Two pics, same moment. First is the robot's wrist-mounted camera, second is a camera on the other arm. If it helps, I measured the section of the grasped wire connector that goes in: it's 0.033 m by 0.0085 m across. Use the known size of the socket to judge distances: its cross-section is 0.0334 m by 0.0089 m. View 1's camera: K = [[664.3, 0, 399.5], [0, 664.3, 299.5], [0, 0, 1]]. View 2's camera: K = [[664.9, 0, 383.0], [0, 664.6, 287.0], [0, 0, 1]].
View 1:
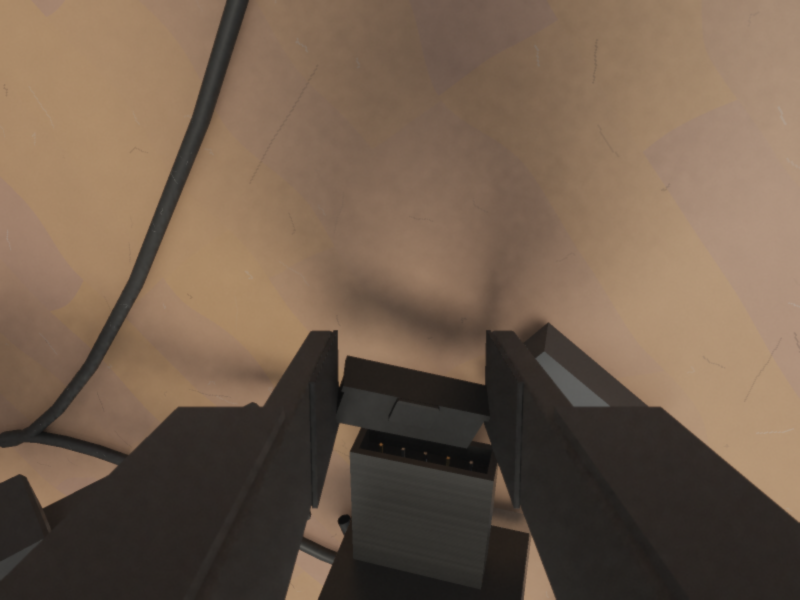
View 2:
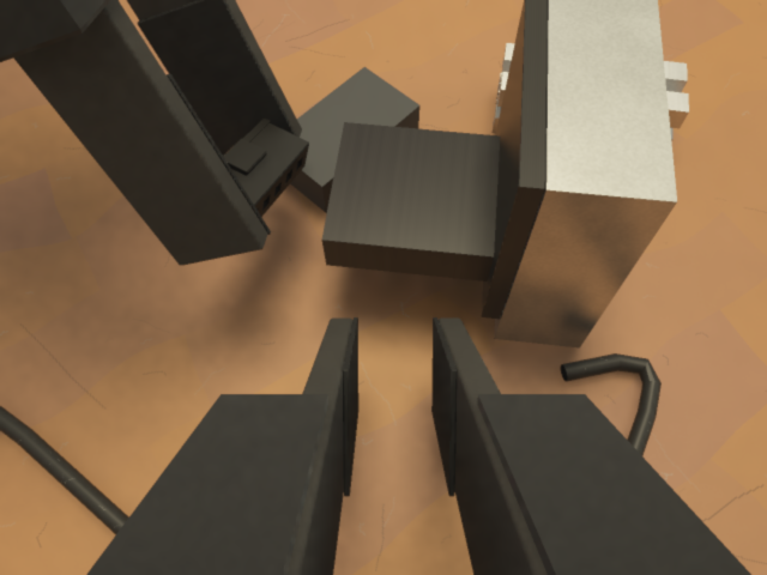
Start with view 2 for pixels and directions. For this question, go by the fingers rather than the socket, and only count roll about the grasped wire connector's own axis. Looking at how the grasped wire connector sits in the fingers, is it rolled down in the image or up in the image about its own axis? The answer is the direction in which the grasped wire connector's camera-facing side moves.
Down
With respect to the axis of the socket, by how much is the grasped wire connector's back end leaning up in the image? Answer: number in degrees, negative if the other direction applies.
+20
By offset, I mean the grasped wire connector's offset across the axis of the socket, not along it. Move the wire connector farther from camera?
Yes
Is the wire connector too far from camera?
No
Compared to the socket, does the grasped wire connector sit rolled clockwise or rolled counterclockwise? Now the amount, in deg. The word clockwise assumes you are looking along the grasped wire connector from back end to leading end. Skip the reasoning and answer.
Counterclockwise, 15°
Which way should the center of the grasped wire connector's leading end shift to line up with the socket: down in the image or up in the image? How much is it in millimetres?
Up, 0.5 mm
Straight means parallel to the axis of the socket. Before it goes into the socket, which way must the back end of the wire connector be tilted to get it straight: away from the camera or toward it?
The back end must be tilted 4° toward the camera.
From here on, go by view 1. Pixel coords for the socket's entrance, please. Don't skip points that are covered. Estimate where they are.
[425, 449]
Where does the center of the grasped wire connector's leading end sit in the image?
[401, 421]
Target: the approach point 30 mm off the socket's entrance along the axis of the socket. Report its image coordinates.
[429, 354]
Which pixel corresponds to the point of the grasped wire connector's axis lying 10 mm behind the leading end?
[413, 396]
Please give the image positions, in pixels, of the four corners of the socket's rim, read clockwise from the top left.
[369, 425], [492, 449], [487, 474], [358, 448]
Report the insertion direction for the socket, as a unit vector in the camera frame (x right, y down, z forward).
[-0.01, 0.86, 0.51]
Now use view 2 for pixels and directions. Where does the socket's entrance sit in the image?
[335, 192]
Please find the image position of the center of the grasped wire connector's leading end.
[278, 189]
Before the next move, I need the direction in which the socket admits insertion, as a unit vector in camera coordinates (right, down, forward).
[0.99, 0.10, -0.06]
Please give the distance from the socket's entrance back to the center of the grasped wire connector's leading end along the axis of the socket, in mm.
13.5 mm
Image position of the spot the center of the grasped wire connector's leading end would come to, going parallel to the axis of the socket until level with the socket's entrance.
[330, 194]
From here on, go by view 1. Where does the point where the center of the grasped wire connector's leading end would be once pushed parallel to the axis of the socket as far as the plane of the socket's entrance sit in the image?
[400, 462]
